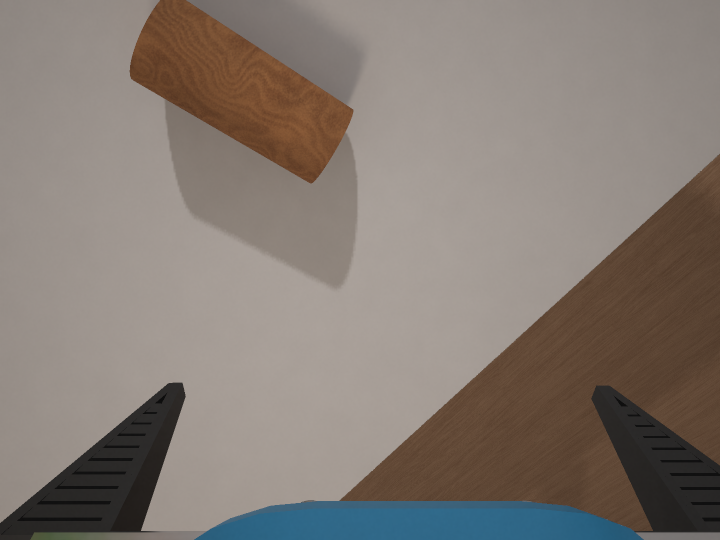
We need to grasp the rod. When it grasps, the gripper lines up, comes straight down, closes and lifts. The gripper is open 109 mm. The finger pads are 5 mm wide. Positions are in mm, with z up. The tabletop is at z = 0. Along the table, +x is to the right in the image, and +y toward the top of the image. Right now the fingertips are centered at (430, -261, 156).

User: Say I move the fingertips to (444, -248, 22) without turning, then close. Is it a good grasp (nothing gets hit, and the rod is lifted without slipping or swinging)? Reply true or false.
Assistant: false

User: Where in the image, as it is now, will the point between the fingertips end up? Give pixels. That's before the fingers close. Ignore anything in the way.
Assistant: (402, 167)

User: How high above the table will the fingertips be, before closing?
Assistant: 22 mm
